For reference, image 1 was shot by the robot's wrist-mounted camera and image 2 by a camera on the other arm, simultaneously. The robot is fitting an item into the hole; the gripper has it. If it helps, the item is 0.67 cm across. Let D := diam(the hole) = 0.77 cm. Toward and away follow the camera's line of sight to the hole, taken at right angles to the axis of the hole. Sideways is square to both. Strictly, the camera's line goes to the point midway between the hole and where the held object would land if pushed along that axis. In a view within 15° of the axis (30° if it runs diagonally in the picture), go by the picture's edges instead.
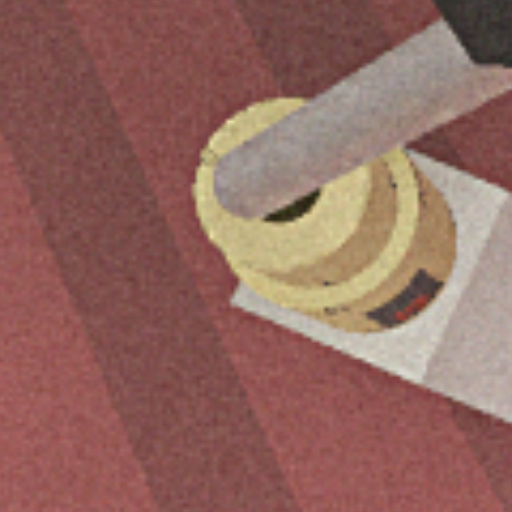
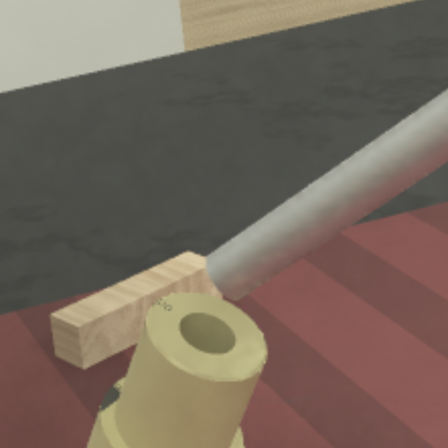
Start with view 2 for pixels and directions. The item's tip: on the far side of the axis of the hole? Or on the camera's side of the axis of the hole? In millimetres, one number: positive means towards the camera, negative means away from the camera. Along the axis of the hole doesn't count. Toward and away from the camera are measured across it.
1.5
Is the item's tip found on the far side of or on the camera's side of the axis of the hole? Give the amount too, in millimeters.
Camera's side, 1.5 mm
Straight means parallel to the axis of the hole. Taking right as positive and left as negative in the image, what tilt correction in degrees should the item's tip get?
30°
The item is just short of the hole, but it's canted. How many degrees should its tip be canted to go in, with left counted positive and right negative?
-30°
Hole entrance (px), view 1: [282, 182]
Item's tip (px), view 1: [249, 182]
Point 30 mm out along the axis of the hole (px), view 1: [205, 127]
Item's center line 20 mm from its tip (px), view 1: [328, 137]
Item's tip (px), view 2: [224, 277]
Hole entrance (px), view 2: [207, 333]
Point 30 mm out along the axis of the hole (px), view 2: [275, 152]
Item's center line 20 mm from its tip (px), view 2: [346, 194]
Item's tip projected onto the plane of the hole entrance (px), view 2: [200, 338]
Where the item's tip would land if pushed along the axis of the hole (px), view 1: [275, 199]
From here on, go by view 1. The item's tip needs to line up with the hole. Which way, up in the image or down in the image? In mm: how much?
Up, 1.5 mm
